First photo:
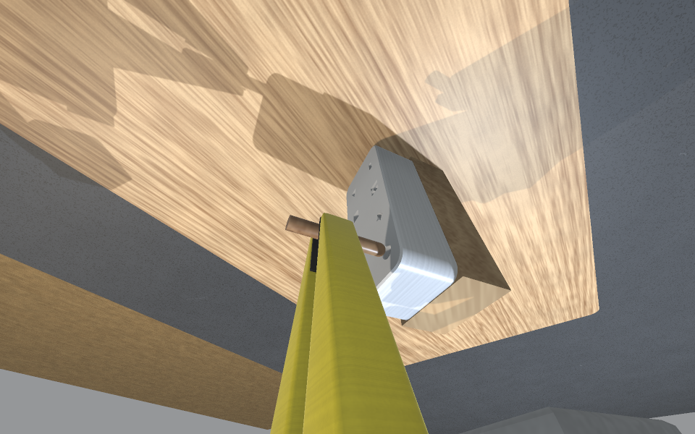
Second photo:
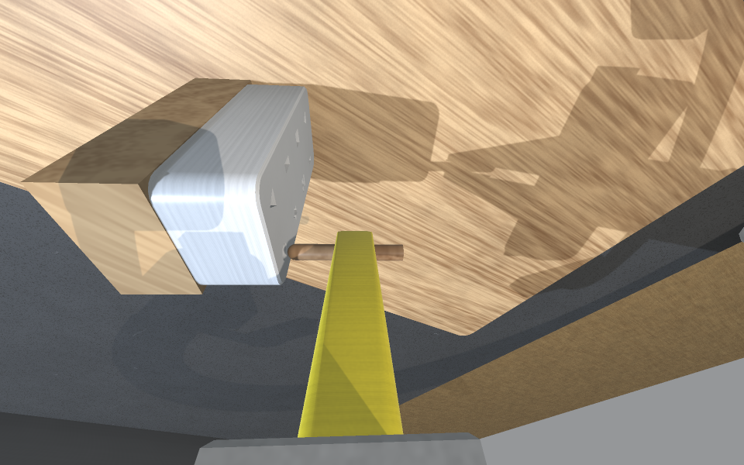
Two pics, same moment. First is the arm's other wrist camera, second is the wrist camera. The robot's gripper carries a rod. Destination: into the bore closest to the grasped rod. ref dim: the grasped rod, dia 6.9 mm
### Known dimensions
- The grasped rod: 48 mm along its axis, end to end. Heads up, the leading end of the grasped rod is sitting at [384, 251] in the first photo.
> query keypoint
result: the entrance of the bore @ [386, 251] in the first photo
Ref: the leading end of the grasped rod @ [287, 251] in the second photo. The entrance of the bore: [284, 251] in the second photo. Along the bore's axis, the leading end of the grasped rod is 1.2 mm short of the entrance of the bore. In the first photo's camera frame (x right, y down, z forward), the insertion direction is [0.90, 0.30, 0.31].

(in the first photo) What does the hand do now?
It's lined up and straight, so guide it straight in.
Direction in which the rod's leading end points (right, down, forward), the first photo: [0.90, 0.30, 0.31]
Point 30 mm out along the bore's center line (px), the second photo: [356, 252]
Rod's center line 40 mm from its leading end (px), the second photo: [383, 252]
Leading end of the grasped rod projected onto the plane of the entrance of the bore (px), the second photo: [284, 251]
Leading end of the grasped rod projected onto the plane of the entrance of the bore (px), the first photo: [386, 252]
